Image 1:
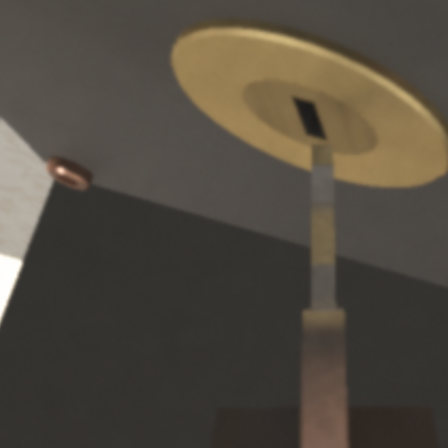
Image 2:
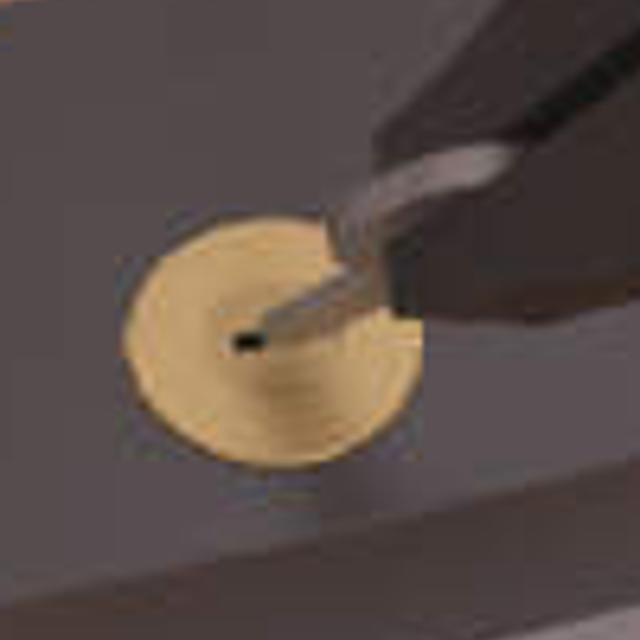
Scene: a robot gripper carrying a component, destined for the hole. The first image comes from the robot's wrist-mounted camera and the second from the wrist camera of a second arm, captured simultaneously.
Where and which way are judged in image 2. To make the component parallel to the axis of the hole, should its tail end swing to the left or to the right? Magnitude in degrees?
left, 27.9°
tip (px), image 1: (322, 154)
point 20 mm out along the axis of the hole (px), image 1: (241, 307)
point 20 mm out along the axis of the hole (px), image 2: (277, 211)
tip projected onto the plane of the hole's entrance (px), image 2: (282, 356)
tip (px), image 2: (282, 337)

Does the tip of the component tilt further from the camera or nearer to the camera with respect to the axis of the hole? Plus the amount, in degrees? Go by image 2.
further, 16.6°

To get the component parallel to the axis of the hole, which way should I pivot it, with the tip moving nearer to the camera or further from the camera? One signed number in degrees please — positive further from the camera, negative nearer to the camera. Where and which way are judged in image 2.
-16.6
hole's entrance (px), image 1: (310, 118)
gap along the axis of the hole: 3.1 mm
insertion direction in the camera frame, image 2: [-0.02, 0.76, 0.65]

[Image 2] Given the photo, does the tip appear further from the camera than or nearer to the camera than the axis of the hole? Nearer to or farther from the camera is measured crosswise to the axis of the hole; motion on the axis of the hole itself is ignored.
nearer

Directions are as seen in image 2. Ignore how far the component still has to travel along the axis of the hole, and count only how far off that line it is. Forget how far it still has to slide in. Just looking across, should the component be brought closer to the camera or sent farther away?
farther away
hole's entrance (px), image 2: (275, 336)
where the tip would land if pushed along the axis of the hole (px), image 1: (333, 124)
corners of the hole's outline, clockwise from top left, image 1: (291, 95), (314, 101), (328, 140), (306, 134)
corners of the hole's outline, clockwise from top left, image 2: (230, 335), (314, 317), (320, 337), (236, 355)
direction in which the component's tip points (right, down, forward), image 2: [-0.49, 0.47, 0.74]

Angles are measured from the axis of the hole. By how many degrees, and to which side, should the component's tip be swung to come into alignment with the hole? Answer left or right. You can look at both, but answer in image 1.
13.8 degrees, right
